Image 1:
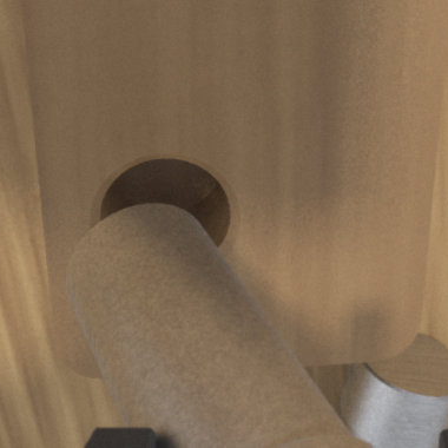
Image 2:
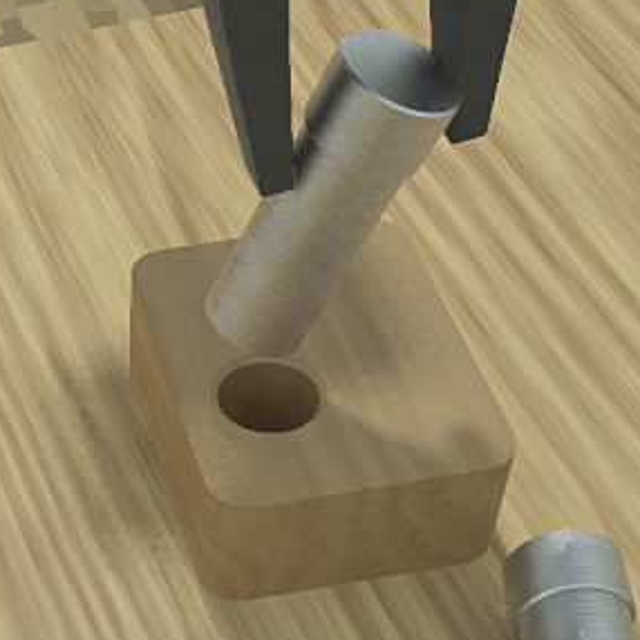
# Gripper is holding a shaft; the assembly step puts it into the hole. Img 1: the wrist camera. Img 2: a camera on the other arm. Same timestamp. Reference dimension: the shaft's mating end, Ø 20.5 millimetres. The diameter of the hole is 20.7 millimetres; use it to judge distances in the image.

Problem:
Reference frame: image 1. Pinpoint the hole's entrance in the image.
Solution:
(165, 221)

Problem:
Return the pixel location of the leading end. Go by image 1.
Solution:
(139, 267)

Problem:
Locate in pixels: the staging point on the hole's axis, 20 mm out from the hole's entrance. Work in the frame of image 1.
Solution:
(166, 291)

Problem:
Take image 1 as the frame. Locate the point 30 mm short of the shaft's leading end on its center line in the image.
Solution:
(225, 416)

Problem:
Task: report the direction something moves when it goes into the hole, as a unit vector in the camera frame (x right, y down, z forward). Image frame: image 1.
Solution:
[-0.12, -0.39, 0.91]

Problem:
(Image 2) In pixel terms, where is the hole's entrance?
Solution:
(269, 391)

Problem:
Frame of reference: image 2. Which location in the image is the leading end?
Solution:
(254, 319)

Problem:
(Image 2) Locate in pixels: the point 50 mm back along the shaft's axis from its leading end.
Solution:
(375, 114)

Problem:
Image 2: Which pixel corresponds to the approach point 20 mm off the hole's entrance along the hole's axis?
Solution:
(277, 316)

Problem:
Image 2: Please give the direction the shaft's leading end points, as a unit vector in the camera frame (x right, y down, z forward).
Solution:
[-0.31, 0.59, 0.75]

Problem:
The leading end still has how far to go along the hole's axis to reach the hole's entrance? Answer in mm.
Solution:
17.7 mm

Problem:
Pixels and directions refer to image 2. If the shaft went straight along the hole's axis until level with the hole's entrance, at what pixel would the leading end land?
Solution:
(248, 385)

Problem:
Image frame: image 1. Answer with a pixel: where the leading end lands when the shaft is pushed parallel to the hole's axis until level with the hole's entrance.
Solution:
(142, 207)

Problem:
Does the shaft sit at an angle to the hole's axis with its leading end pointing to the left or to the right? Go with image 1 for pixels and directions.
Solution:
Left

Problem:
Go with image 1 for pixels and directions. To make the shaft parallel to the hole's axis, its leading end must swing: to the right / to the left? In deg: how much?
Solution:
Right, 20°

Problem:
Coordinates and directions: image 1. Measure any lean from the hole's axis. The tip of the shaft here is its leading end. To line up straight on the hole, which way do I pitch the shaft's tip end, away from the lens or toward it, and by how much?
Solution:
Away from the lens, 5°

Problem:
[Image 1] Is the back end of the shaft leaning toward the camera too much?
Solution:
No

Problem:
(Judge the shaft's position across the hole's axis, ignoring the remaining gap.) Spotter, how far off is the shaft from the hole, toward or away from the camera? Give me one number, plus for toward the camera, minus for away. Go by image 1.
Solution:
+2.5 mm
